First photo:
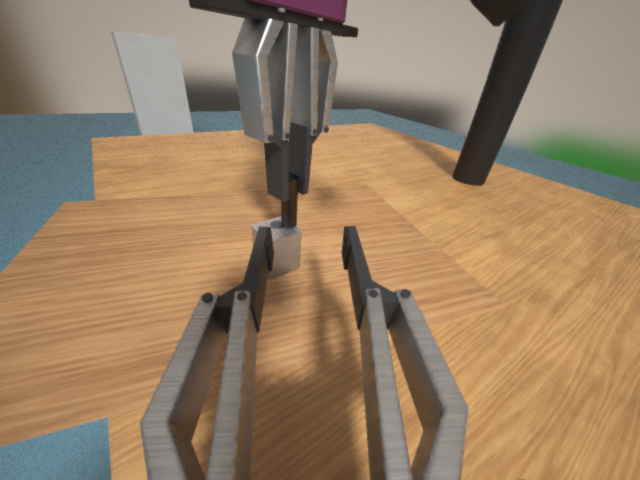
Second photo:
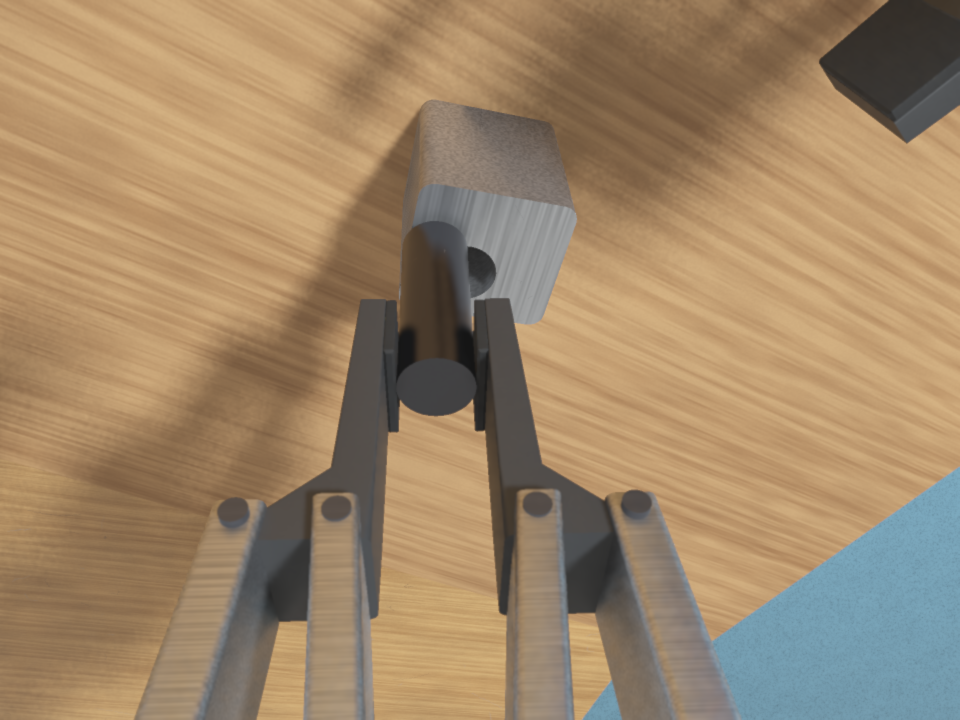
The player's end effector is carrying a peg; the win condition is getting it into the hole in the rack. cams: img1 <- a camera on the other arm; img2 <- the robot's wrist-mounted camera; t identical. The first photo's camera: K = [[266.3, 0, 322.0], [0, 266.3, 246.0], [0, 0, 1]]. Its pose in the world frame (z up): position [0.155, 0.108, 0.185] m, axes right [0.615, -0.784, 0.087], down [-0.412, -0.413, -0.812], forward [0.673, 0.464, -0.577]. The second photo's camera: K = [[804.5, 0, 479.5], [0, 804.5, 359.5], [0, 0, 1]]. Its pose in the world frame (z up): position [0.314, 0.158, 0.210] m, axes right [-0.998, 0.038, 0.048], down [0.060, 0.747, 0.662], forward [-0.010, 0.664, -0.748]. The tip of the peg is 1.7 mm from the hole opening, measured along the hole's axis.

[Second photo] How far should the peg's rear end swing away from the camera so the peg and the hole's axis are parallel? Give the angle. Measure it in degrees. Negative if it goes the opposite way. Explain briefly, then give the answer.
Tip at x=434, y=249
30 mm back along its center line: x=435, y=327
If it were straight, that would be at x=435, y=327
The difference has a component of 0.0 px towards the camera
At about 3.65 px/mm, that's 0.0 / 3.65 = 0.0 mm
Its rear end leans asin(0.0 / 30) = 0° that way
Final answer: 0
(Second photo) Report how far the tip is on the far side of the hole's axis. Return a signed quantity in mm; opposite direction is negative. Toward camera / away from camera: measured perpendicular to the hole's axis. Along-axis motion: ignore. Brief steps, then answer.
The second photo: tip at x=434, y=249, hole at x=464, y=273
The first photo: tip at x=288, y=224, hole at x=277, y=224
Let g be the gap along the axis, d the offset away from the second photo's camera, and s the offset to the right in the second photo
s ≈ -6.9 mm
In the second photo it looks -6.2 mm out along the axis: 0.58 g + 0.81 d + 0.02 s = -6.2
In the first photo it looks 0.5 mm out along the axis: 0.86 g + 0.38 d - 0.34 s = 0.5
Solving: g = 1.7 mm, d = -8.7 mm
Final answer: -8.7
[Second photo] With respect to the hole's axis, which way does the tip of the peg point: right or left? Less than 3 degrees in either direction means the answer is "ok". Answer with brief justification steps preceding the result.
Tip at x=434, y=249
30 mm back along its center line: x=435, y=327
If it were straight, that would be at x=435, y=327
The difference has a component of 0.0 px right
At about 4.71 px/mm, that's 0.0 / 4.71 = 0.0 mm
Its rear end leans asin(0.0 / 30) = 0° that way
Final answer: ok
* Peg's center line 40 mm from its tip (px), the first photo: x=289, y=186
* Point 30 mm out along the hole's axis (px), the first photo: x=277, y=196
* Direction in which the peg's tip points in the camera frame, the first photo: [-0.09, 0.81, 0.58]
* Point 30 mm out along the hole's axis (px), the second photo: x=468, y=351
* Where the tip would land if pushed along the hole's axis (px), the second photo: x=434, y=245
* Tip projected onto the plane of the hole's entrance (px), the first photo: x=288, y=225
